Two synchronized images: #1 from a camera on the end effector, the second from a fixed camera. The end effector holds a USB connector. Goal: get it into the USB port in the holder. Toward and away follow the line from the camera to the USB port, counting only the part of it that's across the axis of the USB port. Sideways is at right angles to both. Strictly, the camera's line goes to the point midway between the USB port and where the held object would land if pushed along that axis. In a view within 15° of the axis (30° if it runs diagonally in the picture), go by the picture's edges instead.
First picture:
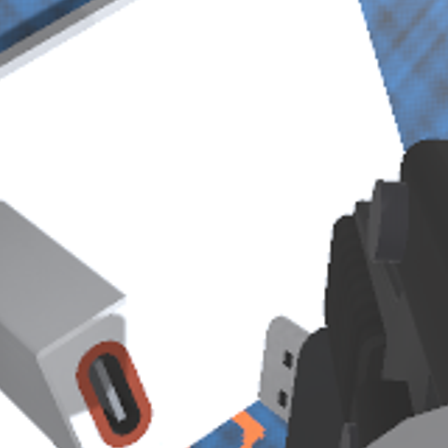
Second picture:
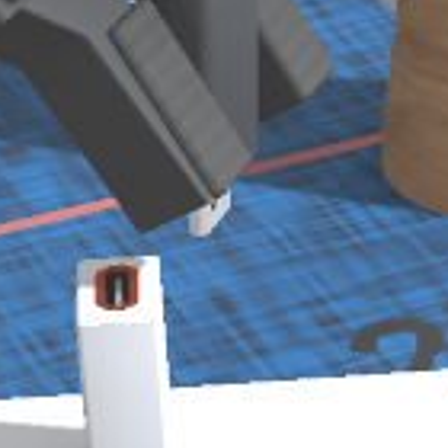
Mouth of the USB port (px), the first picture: (114, 394)
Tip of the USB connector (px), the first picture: (271, 358)
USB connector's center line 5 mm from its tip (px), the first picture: (310, 385)
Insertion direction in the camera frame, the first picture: [-0.43, -0.27, 0.86]
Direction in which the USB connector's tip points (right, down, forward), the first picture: [-0.50, -0.32, 0.80]
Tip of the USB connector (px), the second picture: (209, 219)
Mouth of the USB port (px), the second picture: (117, 287)
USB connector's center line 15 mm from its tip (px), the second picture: (208, 112)
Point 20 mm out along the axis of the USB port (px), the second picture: (104, 138)
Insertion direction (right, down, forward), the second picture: [0.02, 0.88, 0.48]
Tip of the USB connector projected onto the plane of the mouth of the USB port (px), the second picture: (214, 279)
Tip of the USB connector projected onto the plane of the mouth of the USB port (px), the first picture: (219, 320)
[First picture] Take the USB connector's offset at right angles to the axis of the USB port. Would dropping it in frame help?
Yes
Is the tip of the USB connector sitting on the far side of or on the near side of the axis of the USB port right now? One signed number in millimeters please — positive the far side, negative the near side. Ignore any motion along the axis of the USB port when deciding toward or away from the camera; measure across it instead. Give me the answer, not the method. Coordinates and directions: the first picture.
+4
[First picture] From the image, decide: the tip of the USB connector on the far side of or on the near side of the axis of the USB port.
Far side
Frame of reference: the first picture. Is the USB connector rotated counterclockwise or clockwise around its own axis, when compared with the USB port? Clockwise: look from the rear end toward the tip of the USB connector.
Clockwise
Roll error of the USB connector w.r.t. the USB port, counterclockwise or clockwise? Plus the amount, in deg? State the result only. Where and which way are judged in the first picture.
25 degrees clockwise
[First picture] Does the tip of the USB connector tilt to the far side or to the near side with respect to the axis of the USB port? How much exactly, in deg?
6 degrees to the near side
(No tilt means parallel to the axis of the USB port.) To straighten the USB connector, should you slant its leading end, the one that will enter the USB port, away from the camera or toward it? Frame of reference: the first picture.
away
